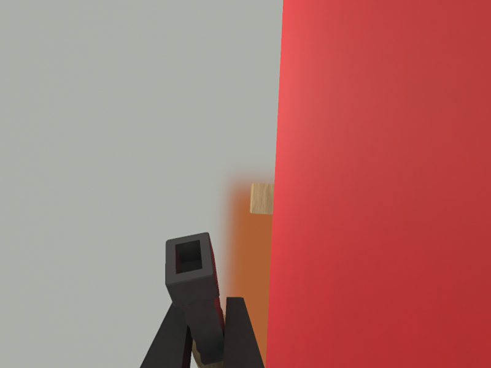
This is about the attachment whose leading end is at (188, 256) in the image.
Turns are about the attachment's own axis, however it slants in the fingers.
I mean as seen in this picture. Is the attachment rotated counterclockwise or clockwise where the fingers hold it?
counterclockwise
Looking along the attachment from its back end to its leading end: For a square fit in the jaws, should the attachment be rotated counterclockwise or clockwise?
counterclockwise
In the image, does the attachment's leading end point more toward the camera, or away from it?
toward
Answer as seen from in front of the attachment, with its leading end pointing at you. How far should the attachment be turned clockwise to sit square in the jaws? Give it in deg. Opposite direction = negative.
10
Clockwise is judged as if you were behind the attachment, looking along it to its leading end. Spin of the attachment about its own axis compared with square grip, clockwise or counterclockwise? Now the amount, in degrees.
clockwise, 10°
